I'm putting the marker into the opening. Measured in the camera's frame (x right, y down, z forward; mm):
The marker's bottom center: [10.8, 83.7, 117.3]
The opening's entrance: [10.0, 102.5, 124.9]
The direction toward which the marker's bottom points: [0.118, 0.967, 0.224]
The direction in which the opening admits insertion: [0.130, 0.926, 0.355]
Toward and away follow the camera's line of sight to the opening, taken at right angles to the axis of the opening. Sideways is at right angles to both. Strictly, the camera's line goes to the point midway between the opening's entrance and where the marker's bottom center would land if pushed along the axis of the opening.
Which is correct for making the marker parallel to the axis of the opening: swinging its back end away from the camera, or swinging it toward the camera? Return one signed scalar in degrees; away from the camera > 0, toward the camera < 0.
-7.8
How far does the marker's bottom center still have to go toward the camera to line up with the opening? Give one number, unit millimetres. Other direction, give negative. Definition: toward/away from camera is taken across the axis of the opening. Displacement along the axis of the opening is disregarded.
-0.6
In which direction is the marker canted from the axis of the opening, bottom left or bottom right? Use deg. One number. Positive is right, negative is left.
-1.3
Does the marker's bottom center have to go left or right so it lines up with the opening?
Left
